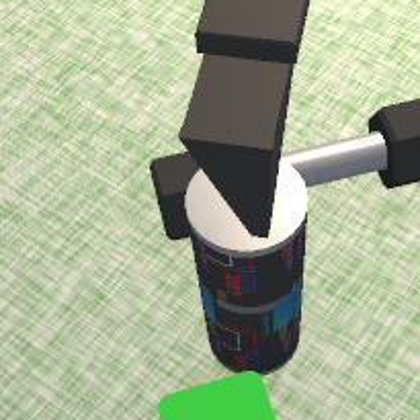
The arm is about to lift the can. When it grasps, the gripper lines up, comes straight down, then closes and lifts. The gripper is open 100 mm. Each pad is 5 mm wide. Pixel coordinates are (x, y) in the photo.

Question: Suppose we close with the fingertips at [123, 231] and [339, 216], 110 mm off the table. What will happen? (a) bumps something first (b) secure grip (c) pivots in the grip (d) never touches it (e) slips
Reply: b
